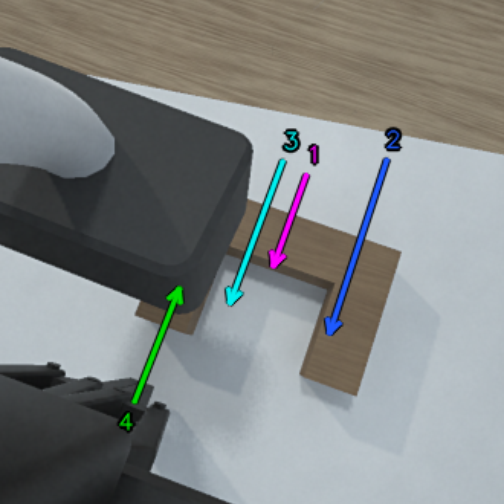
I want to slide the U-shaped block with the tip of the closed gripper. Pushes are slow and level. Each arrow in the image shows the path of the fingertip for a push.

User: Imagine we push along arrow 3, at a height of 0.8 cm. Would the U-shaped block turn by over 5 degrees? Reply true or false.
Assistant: true
